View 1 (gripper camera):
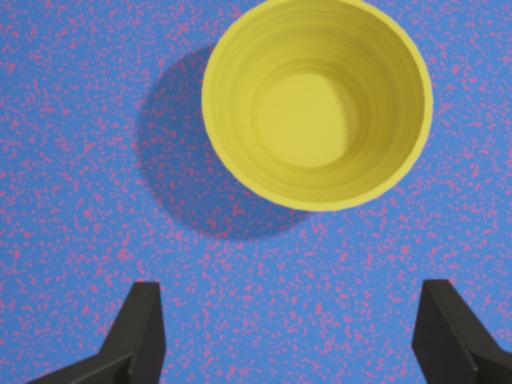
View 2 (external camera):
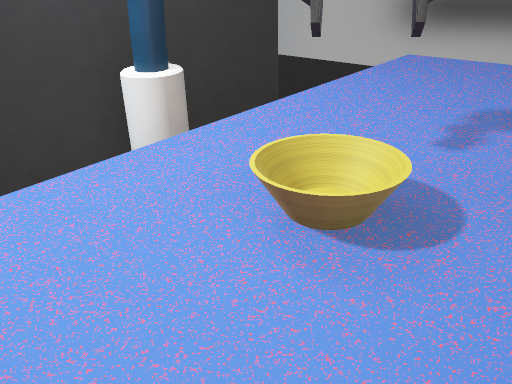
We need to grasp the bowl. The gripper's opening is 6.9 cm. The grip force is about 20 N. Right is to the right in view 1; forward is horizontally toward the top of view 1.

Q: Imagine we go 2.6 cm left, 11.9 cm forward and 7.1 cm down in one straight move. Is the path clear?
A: Yes.
